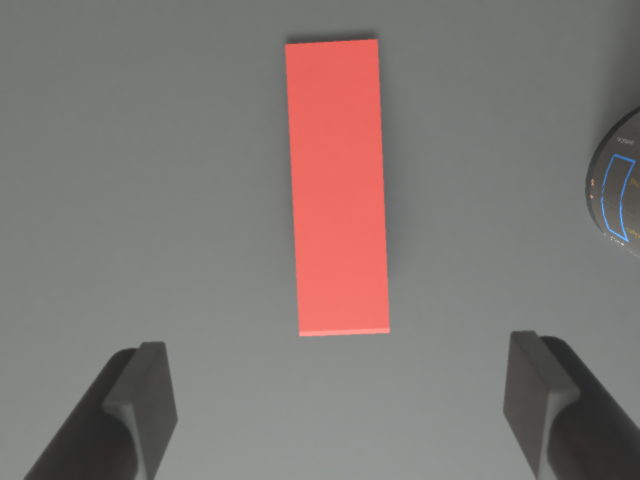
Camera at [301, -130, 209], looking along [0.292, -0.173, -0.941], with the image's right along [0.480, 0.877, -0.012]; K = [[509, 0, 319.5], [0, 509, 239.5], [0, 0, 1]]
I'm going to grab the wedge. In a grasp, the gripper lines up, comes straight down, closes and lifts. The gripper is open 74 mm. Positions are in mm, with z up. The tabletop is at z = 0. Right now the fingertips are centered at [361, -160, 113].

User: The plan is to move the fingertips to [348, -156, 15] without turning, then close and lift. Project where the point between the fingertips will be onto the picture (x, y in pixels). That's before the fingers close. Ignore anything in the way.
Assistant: [325, 200]

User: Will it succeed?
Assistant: Yes

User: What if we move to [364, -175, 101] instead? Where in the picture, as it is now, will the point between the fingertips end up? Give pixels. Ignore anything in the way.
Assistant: [287, 382]

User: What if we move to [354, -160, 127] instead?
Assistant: [322, 392]

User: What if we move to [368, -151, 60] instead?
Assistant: [366, 283]
